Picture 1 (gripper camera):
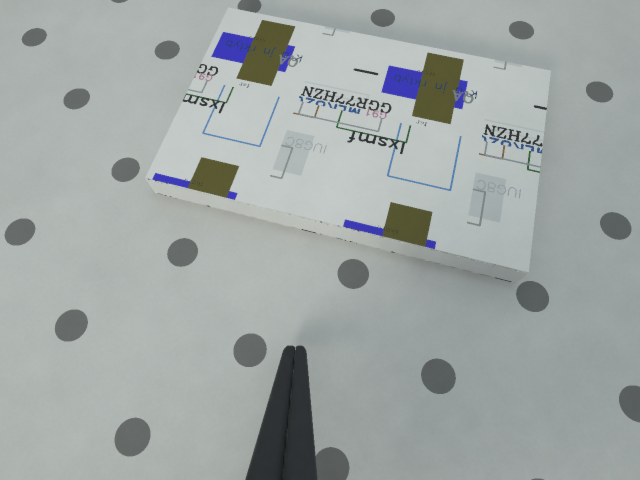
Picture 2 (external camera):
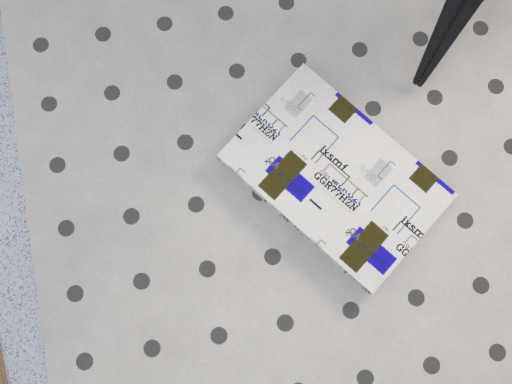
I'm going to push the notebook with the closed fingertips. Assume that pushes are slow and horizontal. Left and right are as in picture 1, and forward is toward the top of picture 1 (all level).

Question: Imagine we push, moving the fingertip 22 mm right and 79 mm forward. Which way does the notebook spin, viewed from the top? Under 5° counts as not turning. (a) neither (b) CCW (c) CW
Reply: a

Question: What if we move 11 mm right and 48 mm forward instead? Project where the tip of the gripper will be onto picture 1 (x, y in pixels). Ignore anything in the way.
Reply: (329, 208)

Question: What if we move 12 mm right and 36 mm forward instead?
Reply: (334, 241)
